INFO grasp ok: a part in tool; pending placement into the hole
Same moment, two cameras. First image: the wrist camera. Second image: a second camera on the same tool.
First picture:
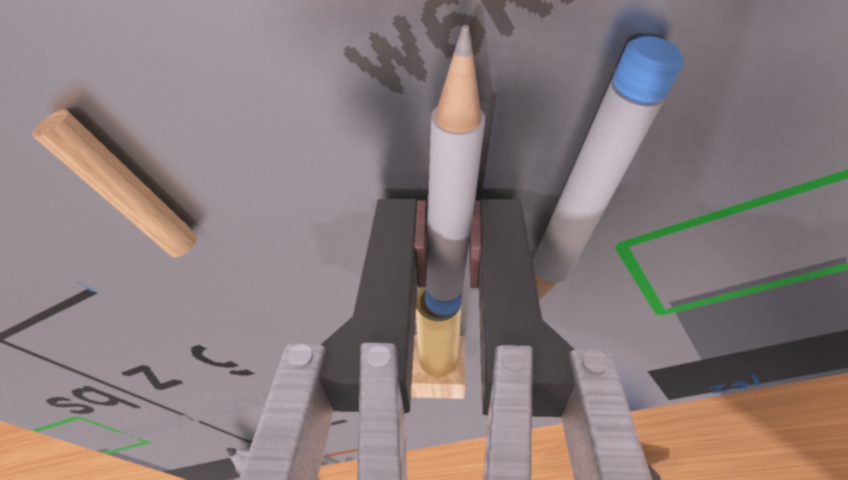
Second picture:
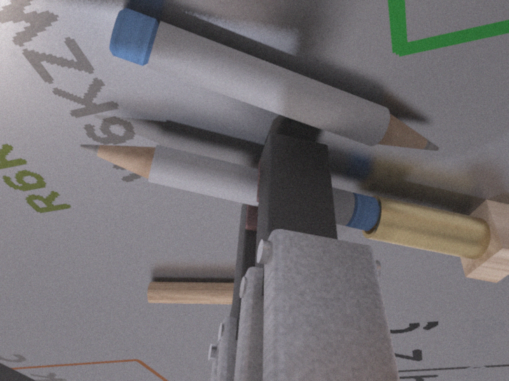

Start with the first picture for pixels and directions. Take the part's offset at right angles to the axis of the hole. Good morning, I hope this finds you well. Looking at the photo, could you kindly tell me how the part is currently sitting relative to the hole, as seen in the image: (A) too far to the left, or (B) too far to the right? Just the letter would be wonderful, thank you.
B
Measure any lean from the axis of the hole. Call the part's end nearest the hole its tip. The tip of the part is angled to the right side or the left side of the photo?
It is angled to the left side.
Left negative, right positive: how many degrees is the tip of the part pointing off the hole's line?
-2°
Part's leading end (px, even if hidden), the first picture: (443, 301)
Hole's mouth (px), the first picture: (438, 301)
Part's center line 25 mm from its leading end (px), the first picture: (447, 248)
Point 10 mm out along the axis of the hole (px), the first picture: (438, 281)
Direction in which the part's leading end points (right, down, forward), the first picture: [-0.02, 0.63, 0.78]
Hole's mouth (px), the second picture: (371, 216)
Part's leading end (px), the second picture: (372, 214)
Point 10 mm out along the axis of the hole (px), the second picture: (340, 210)
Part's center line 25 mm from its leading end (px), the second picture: (295, 196)
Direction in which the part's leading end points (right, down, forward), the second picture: [0.95, 0.22, 0.21]
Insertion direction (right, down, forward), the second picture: [0.96, 0.20, 0.18]
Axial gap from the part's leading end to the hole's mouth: 0 mm
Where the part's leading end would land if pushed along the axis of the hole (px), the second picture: (373, 214)
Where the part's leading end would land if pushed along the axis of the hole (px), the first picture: (443, 302)
